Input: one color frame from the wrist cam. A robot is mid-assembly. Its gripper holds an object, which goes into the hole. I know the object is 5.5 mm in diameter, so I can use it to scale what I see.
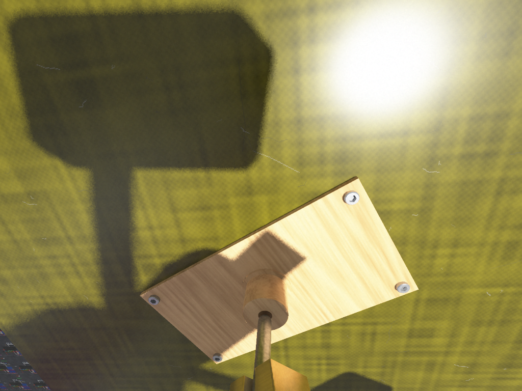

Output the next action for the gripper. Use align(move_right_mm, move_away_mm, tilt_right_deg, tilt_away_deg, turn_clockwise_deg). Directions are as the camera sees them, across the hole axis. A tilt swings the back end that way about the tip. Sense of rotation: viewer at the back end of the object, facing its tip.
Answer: align(0.0, -0.1, 0, 0, 0)
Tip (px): (265,316)
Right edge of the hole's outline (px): (272,316)
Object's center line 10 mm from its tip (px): (263,339)

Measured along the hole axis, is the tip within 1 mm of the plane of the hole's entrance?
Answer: Yes
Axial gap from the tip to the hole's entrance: 0.2 mm
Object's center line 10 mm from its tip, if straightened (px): (263,339)
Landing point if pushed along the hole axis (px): (265,315)
